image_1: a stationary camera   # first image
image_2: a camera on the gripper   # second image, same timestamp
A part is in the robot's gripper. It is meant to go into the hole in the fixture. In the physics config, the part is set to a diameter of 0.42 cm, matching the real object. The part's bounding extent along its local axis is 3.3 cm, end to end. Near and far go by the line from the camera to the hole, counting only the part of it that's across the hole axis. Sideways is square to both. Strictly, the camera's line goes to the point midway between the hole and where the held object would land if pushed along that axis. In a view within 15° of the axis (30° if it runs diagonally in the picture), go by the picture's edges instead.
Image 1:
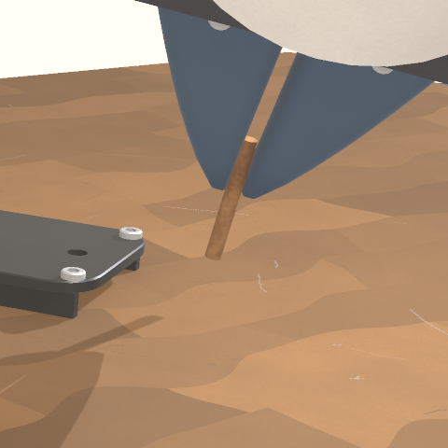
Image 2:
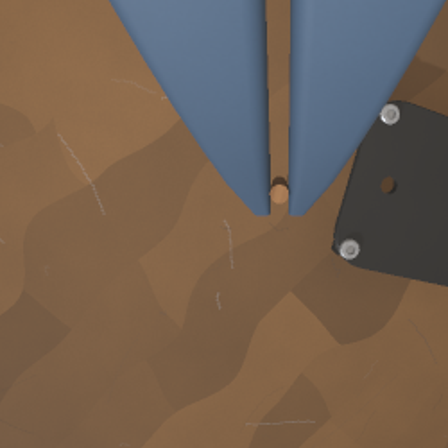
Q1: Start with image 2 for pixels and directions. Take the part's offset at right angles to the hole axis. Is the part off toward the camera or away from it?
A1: toward

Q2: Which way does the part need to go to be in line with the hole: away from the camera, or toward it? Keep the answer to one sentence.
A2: It needs to go away from the camera.

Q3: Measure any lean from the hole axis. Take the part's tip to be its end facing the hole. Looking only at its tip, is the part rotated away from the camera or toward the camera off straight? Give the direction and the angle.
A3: Away from the camera, 12.5°

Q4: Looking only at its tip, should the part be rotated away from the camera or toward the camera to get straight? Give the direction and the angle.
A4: Toward the camera, 12.5°

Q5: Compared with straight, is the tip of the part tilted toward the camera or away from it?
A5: The tip is tilted 12.5° away from the camera.
